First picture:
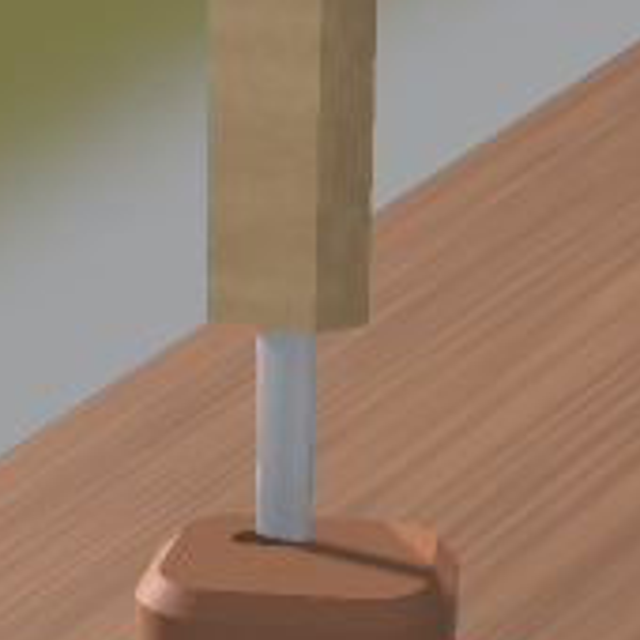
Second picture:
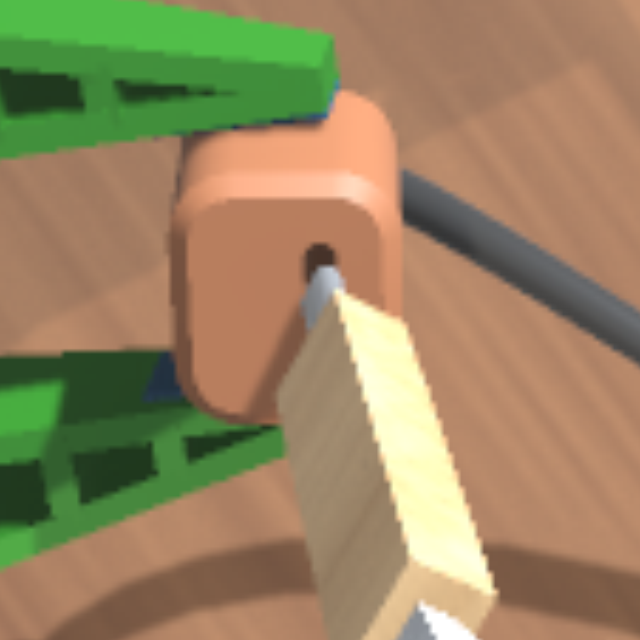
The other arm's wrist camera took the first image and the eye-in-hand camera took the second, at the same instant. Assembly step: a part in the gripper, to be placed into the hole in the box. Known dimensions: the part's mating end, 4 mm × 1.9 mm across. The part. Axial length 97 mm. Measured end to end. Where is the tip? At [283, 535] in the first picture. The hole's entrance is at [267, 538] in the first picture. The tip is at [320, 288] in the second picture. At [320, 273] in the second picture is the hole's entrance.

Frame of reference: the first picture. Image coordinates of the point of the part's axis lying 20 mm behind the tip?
[288, 224]
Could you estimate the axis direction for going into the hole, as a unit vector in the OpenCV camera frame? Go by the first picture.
[-0.02, 0.94, 0.35]
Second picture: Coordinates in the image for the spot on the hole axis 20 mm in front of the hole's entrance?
[319, 377]
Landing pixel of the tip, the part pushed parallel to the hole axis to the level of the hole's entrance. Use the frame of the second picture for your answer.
[320, 287]
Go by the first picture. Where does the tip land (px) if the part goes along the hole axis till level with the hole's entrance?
[283, 539]
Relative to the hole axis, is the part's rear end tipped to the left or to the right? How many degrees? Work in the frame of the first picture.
1° right
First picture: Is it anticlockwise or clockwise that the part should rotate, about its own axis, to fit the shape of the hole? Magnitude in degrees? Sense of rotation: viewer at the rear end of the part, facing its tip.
30° anticlockwise
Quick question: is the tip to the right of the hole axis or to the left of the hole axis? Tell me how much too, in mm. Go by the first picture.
1 mm right
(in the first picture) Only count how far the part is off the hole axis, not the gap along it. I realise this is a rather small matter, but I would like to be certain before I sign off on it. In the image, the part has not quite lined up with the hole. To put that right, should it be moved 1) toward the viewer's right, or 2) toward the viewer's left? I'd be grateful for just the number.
2
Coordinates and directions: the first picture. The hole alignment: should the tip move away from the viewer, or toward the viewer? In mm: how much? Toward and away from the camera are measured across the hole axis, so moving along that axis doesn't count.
0 mm
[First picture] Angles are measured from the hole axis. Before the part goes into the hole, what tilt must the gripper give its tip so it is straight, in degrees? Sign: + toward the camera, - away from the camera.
-6°
